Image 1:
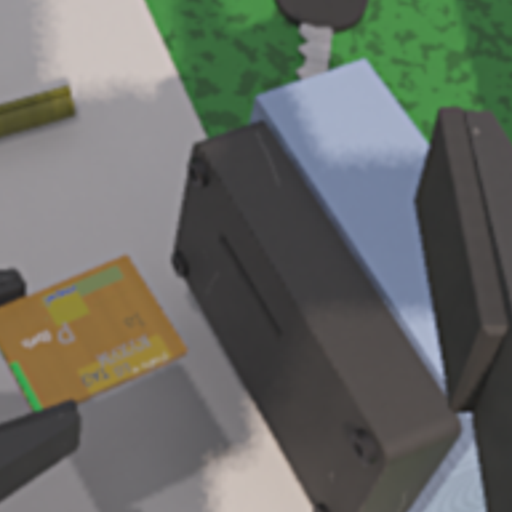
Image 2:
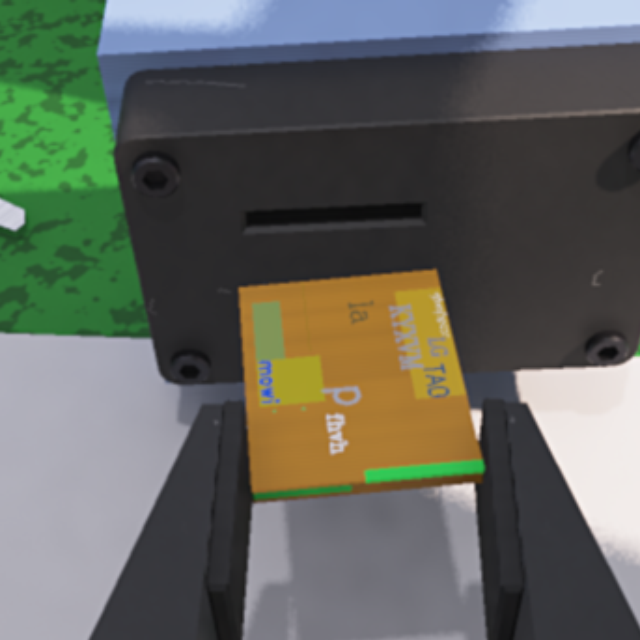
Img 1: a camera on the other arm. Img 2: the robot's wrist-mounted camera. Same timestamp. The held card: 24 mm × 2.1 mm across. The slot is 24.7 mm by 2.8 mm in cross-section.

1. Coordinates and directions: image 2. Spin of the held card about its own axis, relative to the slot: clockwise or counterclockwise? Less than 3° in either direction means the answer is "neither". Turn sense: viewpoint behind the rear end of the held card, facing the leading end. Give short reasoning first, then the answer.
Across its leading end, its midline runs from [239, 293] to [435, 275]
Matched to the slot, that would run from [239, 293] to [435, 275]
So it's rolled about 0°
Final answer: neither
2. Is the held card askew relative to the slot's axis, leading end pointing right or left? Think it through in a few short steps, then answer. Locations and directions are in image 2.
Leading end at [337, 284]
30 mm back along its center line: [366, 473]
If it were straight, that would be at [347, 477]
The difference has a component of 19.0 px right
At about 9.58 px/mm, that's 19.0 / 9.58 = 2.0 mm
Its rear end leans asin(2.0 / 30) = 4° that way, so its leading end points left
Final answer: left
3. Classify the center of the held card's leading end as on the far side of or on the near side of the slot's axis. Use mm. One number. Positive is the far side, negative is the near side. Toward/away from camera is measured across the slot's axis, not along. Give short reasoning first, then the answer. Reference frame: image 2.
Image 2: leading end at [337, 284], slot at [333, 218]
Image 1: leading end at [156, 303], slot at [249, 284]
Let g be the gap along the axis, d the offset away from image 2's camera, and s the offset to the right in image 2
s ≈ 0.1 mm
In image 2 it looks 7.9 mm out along the axis: 0.62 g + 0.78 d = 7.9
In image 1 it looks 18.0 mm out along the axis: 0.94 g + 0.32 d - 0.15 s = 18.0
Solving: g = 21.5 mm, d = -7.0 mm
Final answer: -7.0
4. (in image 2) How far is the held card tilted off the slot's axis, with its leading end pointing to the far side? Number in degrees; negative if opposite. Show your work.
If it were straight, the held card would be seen about 42° from end-on
It's seen about 41° from end-on
Its rear end leans 42 - 41 = 1° to the near side, so its leading end points to the far side
Final answer: 1
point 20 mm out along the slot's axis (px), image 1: [161, 318]
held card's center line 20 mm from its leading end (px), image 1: [66, 343]
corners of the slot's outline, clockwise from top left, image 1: [221, 234], [279, 331], [277, 337], [220, 241]
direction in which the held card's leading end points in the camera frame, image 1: [0.89, -0.35, 0.29]
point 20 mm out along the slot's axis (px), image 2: [338, 317]
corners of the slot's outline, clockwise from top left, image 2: [244, 214], [422, 205], [421, 221], [246, 230]
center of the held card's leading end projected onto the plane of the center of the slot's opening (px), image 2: [332, 175]
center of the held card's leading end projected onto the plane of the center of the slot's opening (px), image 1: [254, 266]
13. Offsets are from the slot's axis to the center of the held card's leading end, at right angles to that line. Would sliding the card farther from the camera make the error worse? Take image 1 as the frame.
No
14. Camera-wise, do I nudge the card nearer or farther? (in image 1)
farther
